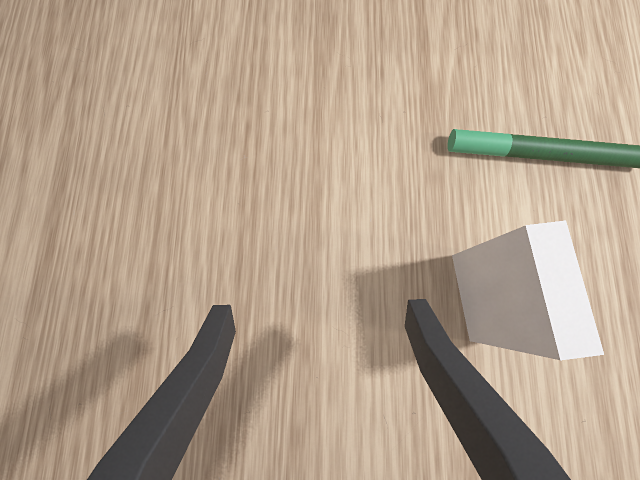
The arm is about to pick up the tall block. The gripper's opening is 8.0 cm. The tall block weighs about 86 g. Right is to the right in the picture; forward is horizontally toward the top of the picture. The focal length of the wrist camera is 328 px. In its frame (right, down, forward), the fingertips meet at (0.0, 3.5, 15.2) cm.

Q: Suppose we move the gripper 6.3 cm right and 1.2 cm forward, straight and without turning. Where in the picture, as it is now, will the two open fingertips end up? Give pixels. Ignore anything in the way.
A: (369, 291) and (538, 287)

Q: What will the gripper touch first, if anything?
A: The tall block
